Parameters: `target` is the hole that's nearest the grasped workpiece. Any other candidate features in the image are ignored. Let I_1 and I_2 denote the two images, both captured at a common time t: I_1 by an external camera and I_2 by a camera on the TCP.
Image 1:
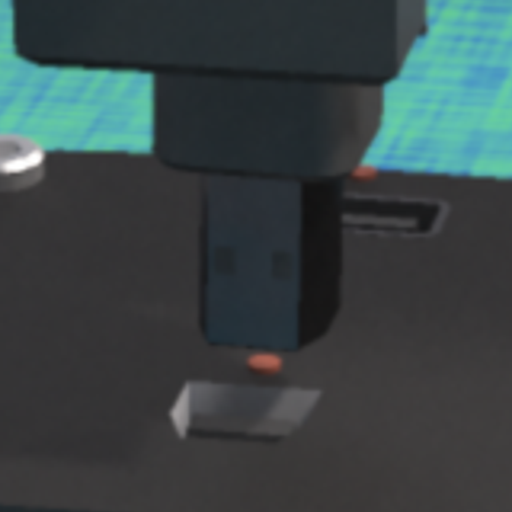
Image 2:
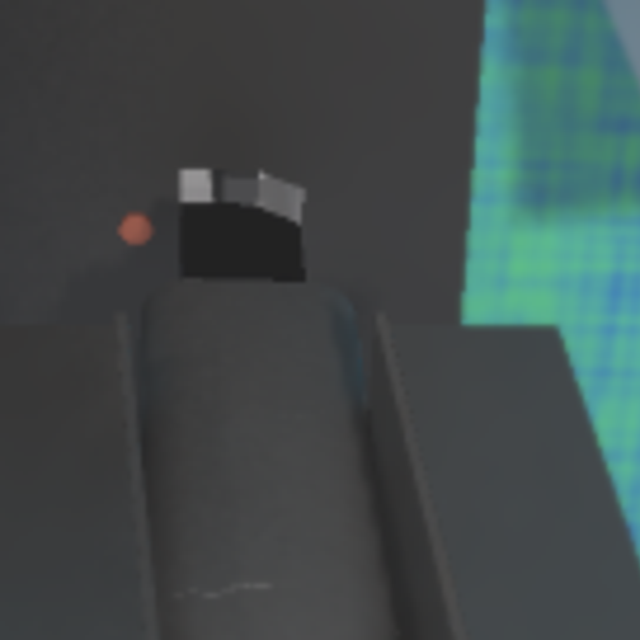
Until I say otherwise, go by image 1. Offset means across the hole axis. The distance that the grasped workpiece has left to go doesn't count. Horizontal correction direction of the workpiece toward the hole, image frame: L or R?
L
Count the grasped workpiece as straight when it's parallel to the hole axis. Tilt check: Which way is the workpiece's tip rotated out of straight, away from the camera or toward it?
The tip is rotated 2° toward the camera.
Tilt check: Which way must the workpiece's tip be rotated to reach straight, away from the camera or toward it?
The tip must be rotated 2° away from the camera.
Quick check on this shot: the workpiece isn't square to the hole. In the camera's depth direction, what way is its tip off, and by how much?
Toward the camera, 2°
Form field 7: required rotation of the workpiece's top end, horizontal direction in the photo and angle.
Left, 2°
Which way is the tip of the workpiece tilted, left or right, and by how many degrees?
Left, 2 degrees
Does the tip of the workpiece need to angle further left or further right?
Further right
